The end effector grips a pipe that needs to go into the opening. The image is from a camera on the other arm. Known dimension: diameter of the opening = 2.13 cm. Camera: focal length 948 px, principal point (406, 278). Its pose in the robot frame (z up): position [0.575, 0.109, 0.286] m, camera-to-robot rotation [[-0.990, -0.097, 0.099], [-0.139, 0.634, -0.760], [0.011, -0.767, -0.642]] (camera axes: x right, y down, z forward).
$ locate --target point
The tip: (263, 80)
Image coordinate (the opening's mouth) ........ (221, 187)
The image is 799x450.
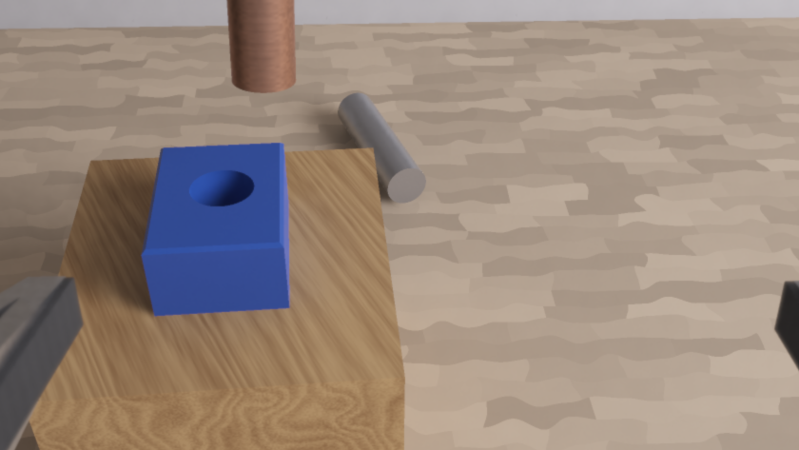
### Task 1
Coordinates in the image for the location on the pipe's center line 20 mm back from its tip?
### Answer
(261, 16)
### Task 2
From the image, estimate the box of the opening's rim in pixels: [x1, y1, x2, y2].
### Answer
[189, 170, 254, 206]
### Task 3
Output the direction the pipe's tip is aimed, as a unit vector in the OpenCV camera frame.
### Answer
[-0.05, 0.82, 0.57]
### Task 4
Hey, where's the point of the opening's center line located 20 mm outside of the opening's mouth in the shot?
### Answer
(214, 135)
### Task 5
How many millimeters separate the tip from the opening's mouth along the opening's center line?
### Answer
37.5 mm
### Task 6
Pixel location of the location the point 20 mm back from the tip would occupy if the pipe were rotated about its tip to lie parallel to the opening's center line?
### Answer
(258, 18)
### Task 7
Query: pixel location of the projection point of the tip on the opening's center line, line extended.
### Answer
(207, 86)
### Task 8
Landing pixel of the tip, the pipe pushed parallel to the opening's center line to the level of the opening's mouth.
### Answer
(273, 181)
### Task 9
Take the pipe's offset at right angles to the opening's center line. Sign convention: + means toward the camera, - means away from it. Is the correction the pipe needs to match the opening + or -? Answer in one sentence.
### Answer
The correction is +.
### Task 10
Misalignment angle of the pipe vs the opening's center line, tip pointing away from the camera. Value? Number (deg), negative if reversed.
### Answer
-5
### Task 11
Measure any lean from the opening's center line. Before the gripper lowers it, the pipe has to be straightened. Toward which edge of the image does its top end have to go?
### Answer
Left
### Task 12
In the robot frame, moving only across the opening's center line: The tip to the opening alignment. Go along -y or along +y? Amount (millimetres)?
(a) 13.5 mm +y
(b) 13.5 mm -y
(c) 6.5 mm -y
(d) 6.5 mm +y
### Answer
d
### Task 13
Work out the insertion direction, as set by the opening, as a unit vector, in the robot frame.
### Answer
[0.00, 0.00, -1.00]
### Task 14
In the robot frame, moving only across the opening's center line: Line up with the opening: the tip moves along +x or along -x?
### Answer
+x
